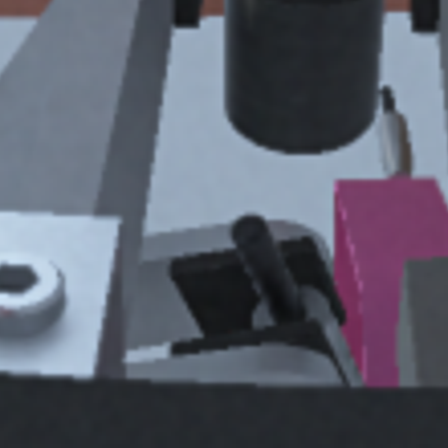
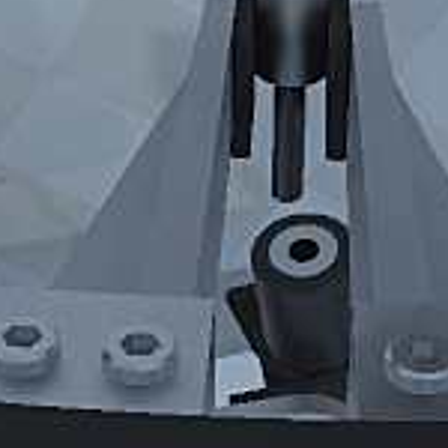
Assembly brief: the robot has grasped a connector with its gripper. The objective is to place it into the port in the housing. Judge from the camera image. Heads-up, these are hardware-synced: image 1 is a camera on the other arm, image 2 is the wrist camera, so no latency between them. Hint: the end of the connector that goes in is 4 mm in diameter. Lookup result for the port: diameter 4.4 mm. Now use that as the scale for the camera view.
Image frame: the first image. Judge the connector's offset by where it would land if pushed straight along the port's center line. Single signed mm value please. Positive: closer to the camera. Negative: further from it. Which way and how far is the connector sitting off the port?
0.7
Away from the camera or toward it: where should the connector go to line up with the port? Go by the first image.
Away from it
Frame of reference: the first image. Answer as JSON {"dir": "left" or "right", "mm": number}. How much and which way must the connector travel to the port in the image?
{"dir": "right", "mm": 5.1}
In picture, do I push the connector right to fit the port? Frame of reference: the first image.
Yes
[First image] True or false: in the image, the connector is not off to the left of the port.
False
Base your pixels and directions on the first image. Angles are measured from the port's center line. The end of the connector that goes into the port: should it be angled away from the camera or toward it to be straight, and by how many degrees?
Away from the camera, 8°
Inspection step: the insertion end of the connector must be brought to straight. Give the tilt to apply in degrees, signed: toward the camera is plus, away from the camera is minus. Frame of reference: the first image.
-8°
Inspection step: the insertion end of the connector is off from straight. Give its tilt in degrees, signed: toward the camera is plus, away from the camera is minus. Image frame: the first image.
8°
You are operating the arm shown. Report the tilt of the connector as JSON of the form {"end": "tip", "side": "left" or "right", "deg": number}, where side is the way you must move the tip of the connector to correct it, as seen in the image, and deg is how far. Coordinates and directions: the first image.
{"end": "tip", "side": "right", "deg": 16}
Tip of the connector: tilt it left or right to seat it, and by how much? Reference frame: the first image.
Right by 16°
